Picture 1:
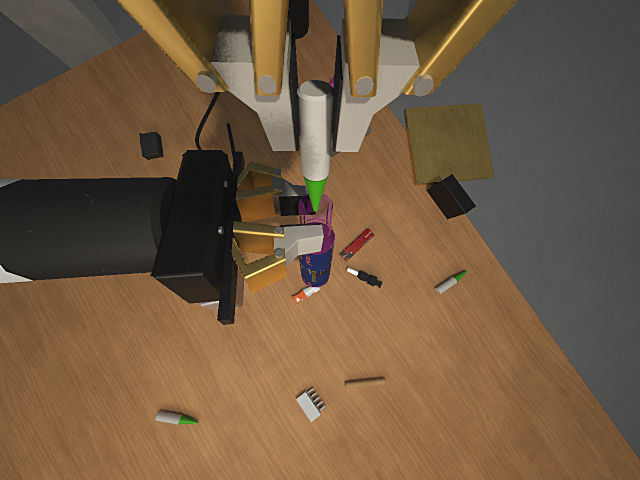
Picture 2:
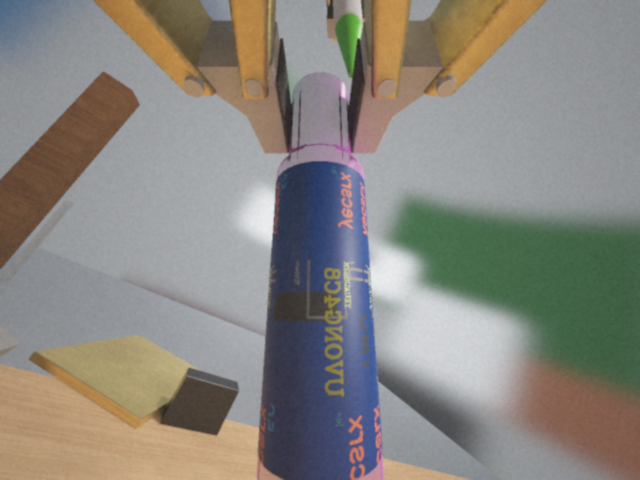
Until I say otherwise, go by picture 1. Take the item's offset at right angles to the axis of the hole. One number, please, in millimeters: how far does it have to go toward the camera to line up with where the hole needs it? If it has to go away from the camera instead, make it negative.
-12.5 mm
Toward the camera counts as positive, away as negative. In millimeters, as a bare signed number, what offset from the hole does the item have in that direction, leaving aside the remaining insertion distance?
12.5
